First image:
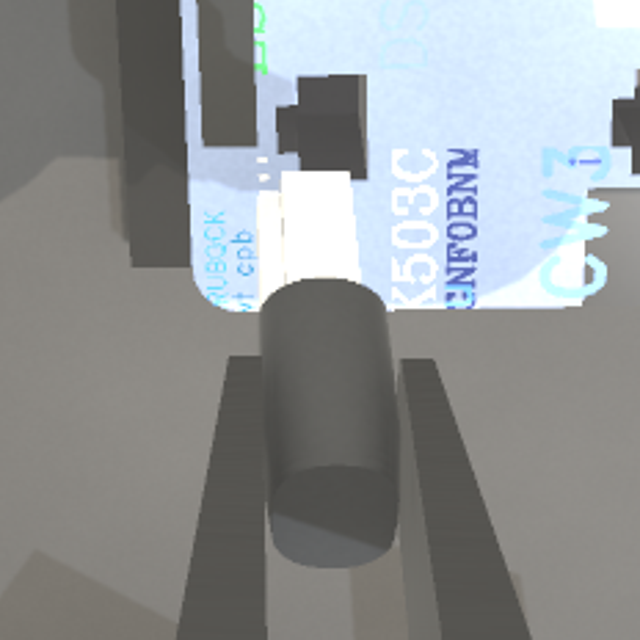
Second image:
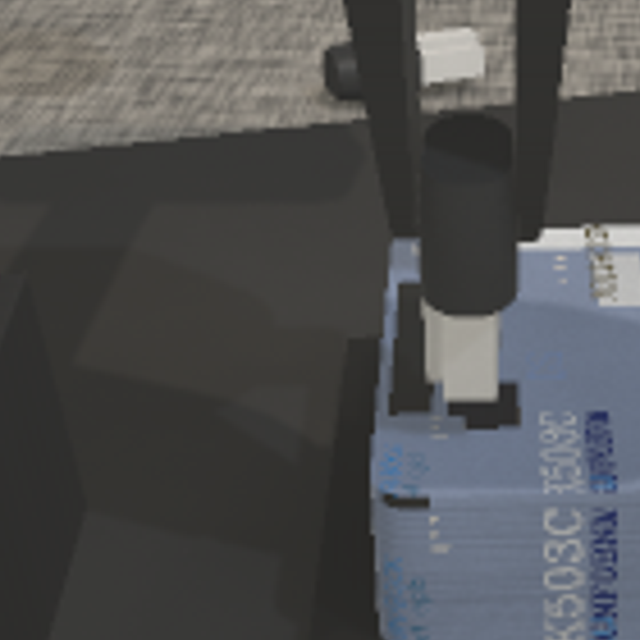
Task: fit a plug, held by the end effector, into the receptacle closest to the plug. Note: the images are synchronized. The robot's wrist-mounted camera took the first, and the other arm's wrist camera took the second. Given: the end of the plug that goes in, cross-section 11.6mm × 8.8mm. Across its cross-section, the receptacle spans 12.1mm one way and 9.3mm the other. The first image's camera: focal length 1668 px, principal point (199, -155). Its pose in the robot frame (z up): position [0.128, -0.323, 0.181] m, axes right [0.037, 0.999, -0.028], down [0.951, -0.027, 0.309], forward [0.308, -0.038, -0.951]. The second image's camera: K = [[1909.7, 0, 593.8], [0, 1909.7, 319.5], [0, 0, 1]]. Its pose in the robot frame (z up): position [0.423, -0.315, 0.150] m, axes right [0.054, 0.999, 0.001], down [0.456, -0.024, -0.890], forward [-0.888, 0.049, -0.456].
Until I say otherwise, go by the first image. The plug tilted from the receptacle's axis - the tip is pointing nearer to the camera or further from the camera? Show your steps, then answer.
Tip at (312, 212)
30 mm back along its center line: (331, 474)
If it were straight, that would be at (326, 403)
The difference has a component of 78.5 px further from the camera
At about 10.22 px/mm, that's 78.5 / 10.22 = 7.7 mm
Its tail end leans asin(7.7 / 30) = 15° that way, so its tip points nearer to the camera
Answer: nearer

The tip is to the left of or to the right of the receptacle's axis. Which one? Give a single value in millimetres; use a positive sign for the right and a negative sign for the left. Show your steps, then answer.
Tip at (312, 212), receptacle at (332, 128)
Gap along the axis ≈ 8.1 mm
Pushed straight in, it lands at (309, 172)
Its miss has a component of 26.4 px to the left
Scale that way ≈ 9.77 px/mm
Offset = 26.4 / 9.77 = 2.7 mm
Answer: -2.7

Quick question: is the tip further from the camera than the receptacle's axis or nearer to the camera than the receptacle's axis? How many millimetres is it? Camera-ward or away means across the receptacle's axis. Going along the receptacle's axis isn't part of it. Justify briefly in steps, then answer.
The first image: tip at (312, 212), receptacle at (332, 128)
The second image: tip at (471, 369), receptacle at (492, 405)
Let g be the gap along the axis, d the offset away from the first image's camera, and s the offset to the right in the first image
s ≈ -2.7 mm
In the first image it looks 7.9 mm out along the axis: 0.47 g + 0.88 d + 0.01 s = 7.9
In the second image it looks 4.6 mm out along the axis: 0.87 g - 0.49 d + 0.03 s = 4.6
Solving: g = 8.0 mm, d = 4.7 mm
Answer: further, 4.7 mm
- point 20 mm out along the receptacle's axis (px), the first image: (343, 232)
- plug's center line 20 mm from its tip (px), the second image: (469, 245)
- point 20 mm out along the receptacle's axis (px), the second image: (488, 265)
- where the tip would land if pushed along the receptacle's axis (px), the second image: (473, 424)
